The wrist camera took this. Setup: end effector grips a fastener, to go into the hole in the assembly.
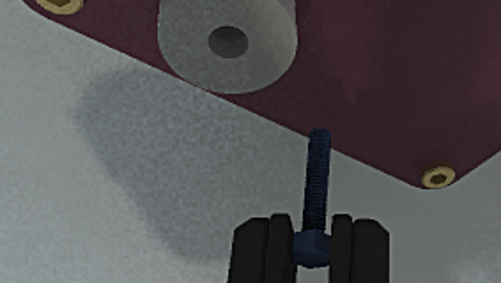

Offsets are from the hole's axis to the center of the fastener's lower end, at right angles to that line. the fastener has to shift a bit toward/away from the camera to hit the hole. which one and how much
toward, 15 mm
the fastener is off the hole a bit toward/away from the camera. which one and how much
away, 15 mm
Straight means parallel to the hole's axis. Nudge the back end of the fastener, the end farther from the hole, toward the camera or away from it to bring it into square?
Toward the camera
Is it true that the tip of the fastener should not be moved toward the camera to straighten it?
Yes
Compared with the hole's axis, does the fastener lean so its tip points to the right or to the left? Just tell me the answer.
Right
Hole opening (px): (228, 42)
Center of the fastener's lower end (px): (320, 134)
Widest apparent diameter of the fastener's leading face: 23 px
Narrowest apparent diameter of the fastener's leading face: 14 px
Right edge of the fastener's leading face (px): (331, 134)
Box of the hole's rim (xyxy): [208, 25, 248, 58]
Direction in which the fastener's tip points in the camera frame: [0.06, -0.90, 0.42]
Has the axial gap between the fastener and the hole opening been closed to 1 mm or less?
Yes
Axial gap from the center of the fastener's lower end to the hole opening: 0.000 m
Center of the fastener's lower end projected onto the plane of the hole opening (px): (320, 132)
